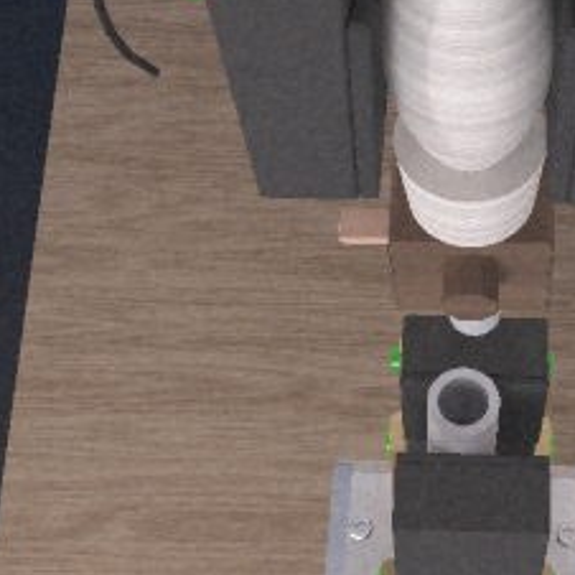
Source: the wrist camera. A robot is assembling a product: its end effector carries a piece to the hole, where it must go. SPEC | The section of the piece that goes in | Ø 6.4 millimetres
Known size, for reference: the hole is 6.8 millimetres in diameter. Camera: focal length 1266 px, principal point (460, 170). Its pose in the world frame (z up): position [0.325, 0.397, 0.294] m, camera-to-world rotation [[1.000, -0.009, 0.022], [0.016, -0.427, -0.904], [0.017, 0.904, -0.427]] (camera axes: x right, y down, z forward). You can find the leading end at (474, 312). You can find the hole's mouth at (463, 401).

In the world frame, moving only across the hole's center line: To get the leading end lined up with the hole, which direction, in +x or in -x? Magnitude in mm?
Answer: -x, 1.3 mm
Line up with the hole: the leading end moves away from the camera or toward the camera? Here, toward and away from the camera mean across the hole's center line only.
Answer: Toward
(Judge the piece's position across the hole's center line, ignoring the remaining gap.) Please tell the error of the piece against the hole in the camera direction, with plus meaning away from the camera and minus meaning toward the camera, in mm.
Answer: +4.7 mm
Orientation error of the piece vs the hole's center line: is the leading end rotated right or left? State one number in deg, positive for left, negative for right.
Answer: -2
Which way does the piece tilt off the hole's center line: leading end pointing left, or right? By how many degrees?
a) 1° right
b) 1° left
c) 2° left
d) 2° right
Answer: d
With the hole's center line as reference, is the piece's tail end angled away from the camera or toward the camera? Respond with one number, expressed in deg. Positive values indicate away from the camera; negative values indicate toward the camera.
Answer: -1
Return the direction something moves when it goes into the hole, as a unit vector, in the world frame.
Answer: [0.00, -0.99, 0.14]
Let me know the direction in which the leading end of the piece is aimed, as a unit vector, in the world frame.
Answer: [0.03, -0.99, 0.12]
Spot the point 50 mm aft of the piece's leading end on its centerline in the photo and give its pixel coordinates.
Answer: (468, 70)
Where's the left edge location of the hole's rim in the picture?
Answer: (437, 400)
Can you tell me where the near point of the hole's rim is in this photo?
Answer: (462, 425)
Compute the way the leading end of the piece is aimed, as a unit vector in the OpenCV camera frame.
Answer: [0.02, 0.53, 0.85]
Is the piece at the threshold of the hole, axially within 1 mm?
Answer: No
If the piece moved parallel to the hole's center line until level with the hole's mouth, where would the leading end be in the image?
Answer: (471, 369)
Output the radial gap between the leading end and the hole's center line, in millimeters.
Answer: 4.8 mm
